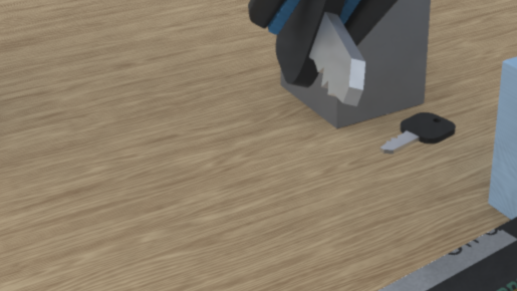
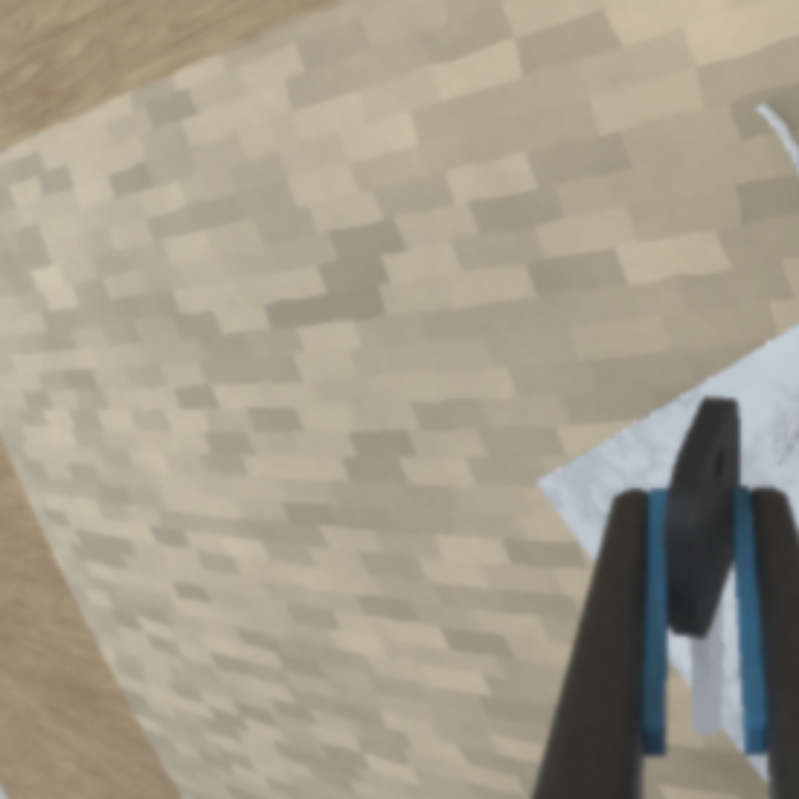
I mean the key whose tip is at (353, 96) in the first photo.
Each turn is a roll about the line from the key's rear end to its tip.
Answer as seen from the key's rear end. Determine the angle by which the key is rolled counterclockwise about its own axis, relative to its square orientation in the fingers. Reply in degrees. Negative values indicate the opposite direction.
-13
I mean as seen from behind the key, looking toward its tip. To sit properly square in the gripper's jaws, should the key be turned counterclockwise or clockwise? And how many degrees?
13° counterclockwise
